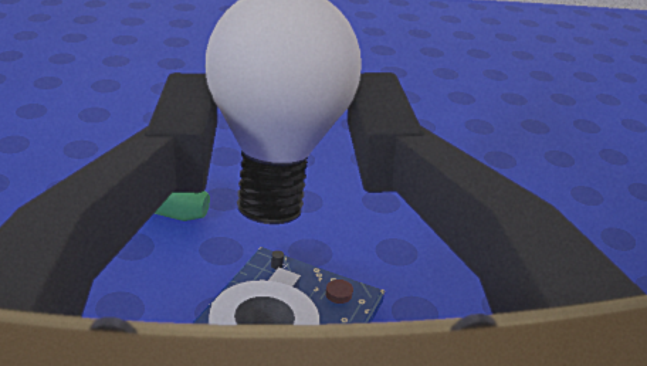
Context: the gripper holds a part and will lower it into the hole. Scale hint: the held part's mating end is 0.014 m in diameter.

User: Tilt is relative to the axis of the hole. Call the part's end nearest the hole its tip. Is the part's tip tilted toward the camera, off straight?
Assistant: Yes.
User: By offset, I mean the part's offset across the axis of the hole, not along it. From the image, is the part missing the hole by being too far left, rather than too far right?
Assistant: Yes
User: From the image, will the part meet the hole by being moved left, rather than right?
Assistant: No
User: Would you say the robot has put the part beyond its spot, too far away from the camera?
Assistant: No
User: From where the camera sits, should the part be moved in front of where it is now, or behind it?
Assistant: behind
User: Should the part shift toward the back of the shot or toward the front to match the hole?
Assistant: Toward the back
